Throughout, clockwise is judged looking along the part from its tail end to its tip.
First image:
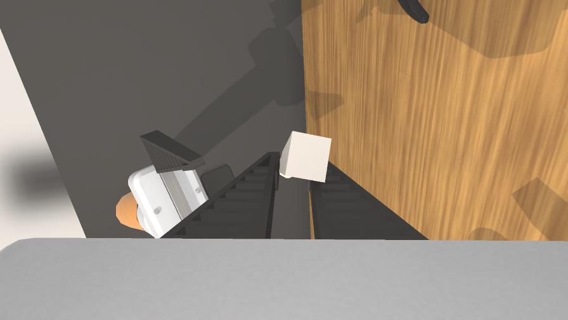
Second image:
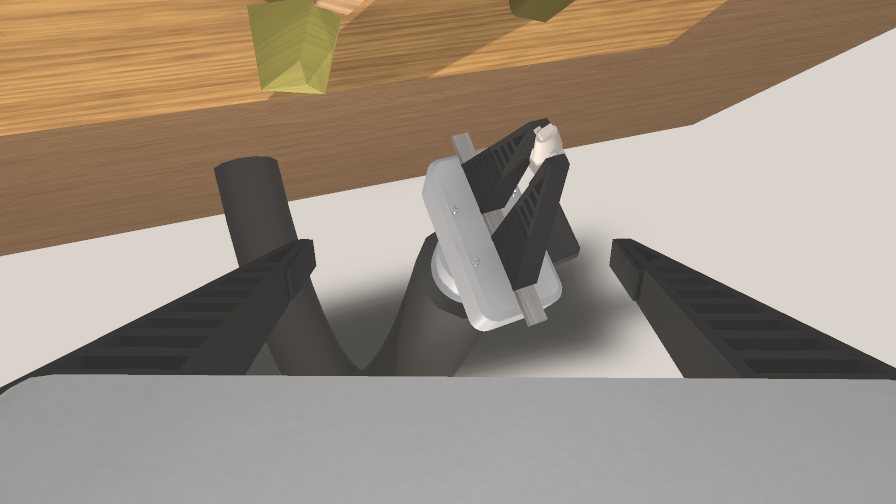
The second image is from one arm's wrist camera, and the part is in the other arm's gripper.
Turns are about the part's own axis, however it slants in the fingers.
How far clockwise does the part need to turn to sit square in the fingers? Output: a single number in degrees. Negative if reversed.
-10

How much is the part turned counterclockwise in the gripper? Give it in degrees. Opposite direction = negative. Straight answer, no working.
-10
